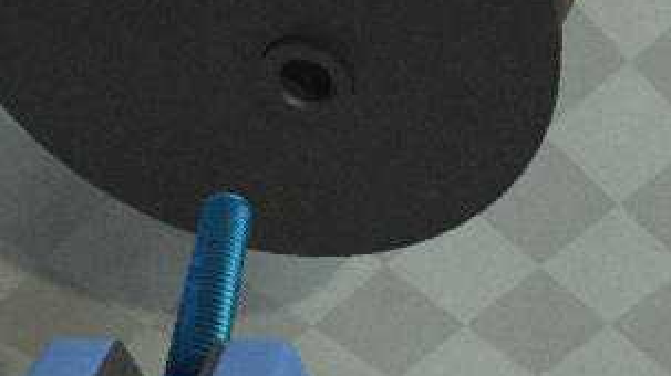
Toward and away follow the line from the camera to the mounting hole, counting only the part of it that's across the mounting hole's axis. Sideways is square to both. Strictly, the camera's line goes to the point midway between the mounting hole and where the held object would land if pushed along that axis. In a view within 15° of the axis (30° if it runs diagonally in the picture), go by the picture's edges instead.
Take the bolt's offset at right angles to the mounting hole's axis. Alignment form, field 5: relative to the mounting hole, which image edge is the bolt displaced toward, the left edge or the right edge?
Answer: Left edge
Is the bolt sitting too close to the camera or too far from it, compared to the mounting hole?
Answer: Too close
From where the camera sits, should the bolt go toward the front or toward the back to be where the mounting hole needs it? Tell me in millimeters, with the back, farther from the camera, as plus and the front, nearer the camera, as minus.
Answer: +1.0 mm
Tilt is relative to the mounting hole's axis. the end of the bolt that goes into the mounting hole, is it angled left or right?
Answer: left
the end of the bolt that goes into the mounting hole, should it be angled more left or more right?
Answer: right
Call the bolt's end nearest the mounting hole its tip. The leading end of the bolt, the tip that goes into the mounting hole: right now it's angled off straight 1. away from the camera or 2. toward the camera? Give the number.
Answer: 1
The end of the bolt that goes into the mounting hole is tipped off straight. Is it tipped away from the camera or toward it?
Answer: away
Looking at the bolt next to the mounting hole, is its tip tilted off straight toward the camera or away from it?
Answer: Its tip is tilted off away from the camera.
